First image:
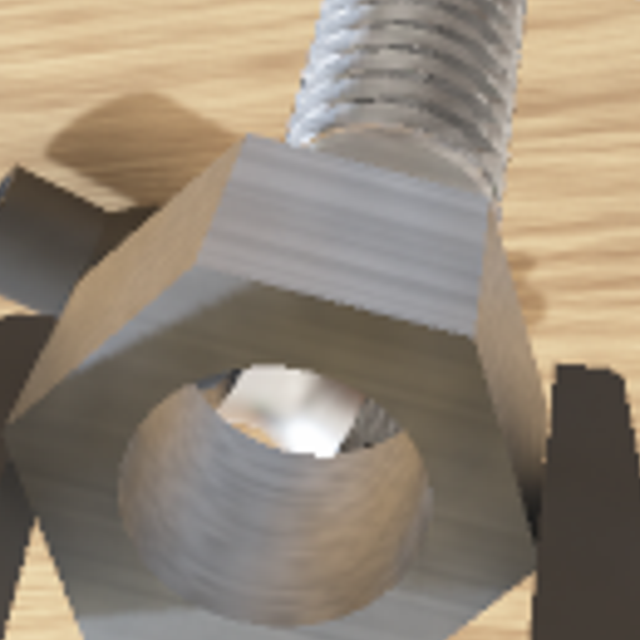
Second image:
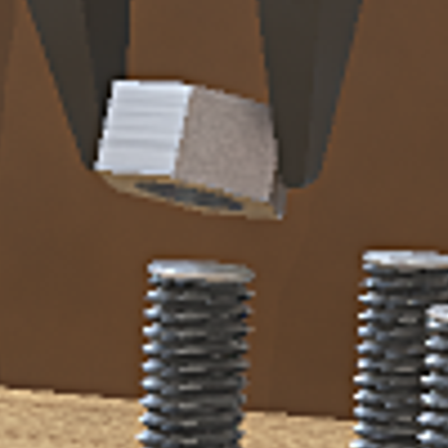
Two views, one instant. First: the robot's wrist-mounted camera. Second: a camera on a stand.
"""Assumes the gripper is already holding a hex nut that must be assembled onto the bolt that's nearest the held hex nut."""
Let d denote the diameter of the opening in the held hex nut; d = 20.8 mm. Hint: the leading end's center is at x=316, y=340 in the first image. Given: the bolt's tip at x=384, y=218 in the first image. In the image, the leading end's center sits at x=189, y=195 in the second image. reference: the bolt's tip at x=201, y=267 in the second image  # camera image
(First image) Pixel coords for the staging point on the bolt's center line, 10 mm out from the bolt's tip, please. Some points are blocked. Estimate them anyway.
x=365, y=315

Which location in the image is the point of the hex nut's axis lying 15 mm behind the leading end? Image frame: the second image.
x=206, y=116

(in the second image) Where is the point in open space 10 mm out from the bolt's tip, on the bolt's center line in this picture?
x=204, y=212

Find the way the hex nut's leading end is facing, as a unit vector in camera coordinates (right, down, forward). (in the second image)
[-0.20, 0.96, -0.18]

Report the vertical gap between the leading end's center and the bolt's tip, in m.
0.0127 m

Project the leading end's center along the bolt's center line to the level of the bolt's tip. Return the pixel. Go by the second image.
x=185, y=265

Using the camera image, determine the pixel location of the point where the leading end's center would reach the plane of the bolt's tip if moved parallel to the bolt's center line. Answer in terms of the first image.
x=344, y=215

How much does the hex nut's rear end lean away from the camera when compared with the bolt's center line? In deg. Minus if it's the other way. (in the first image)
-15

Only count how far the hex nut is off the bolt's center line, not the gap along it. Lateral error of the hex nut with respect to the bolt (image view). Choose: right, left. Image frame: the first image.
Left

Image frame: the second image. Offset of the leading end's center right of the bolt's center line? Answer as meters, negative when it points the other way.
-0.0029

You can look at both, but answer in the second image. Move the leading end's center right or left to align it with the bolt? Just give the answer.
Right
